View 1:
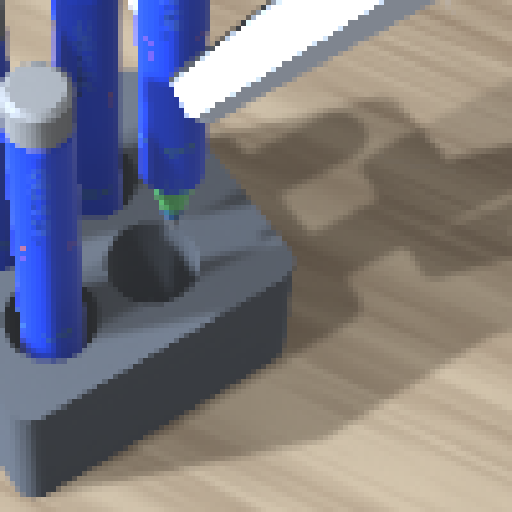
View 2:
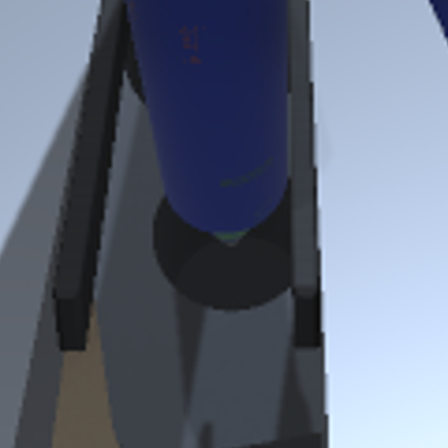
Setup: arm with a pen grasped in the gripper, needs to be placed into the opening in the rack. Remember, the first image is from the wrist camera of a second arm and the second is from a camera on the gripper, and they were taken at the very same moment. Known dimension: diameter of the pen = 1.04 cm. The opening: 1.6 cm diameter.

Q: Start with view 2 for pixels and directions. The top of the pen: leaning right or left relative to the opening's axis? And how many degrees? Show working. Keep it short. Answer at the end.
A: Lower end at [231, 241]
30 mm back along its center line: [219, 117]
If it were straight, that would be at [218, 122]
The difference has a component of 1.4 px right
At about 13.16 px/mm, that's 1.4 / 13.16 = 0.1 mm
Its top leans asin(0.1 / 30) = 0° that way
Final answer: 0 degrees

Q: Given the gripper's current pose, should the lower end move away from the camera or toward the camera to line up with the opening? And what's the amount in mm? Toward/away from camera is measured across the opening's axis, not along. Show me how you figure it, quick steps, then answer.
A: View 2: lower end at [231, 241], opening at [232, 232]
View 1: lower end at [173, 226], opening at [152, 262]
Let g be the gap along the axis, d the offset away from view 2's camera, and s the offset to the right in view 2
s ≈ -0.2 mm
In view 2 it looks -0.8 mm out along the axis: 0.31 g + 0.95 d = -0.8
In view 1 it looks 5.8 mm out along the axis: 0.52 g - 0.42 d + 0.75 s = 5.8
Solving: g = 8.5 mm, d = -3.6 mm
Final answer: 3.6 mm away

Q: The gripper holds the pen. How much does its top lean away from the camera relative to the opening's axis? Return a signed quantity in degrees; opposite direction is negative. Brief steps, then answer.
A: If it were straight, the pen would be seen about 18° from end-on
It's seen about 18° from end-on
Its top leans 18 - 18 = 0°
Final answer: 0

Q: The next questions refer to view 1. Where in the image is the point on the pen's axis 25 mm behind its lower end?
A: [172, 140]

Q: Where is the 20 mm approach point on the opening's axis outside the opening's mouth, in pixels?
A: [153, 196]

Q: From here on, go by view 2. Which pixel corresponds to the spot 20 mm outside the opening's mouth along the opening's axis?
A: [225, 162]

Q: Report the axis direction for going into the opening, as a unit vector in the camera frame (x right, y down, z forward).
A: [0.01, 0.41, 0.91]

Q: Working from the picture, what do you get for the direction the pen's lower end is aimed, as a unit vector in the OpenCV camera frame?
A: [0.01, 0.43, 0.90]

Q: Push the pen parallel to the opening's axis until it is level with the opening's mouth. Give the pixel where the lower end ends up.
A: [234, 268]

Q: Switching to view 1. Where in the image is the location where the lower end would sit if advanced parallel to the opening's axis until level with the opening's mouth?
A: [172, 254]

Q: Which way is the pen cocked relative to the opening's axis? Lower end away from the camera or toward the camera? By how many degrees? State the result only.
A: 0 degrees
